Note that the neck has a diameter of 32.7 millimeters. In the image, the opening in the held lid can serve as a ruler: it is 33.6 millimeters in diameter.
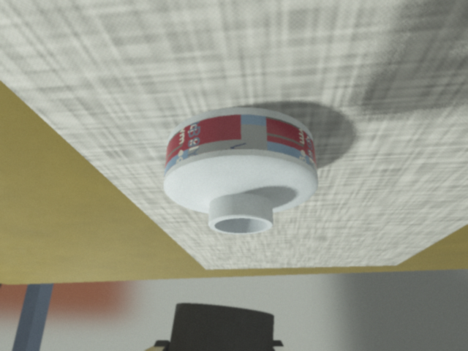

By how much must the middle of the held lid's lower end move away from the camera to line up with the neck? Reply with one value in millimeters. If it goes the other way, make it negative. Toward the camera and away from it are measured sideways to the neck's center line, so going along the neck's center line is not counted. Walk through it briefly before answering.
Leading end at (225, 310), neck at (241, 226)
Gap along the axis ≈ 41.2 mm
Pushed straight on, it lands at (225, 204)
Its miss has a component of 21.5 px nearer to the camera
Scale that way ≈ 0.67 px/mm
Offset = 21.5 / 0.67 = 32.1 mm
So: 32.1
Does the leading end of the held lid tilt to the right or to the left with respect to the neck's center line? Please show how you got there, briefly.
Leading end at (225, 310)
10 mm back along its center line: (221, 339)
If it were straight, that would be at (224, 340)
The difference has a component of 3.0 px to the left
At about 2.81 px/mm, that's 3.0 / 2.81 = 1.1 mm
Its back end leans asin(1.1 / 10) = 6° that way, so its leading end points to the right
So: Right
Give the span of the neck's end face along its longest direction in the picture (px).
62
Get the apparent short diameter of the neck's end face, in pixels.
18
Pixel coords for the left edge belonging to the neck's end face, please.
(209, 226)
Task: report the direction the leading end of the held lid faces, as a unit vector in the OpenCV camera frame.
[0.11, -0.89, 0.43]
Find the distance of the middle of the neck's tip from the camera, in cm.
17.6 cm
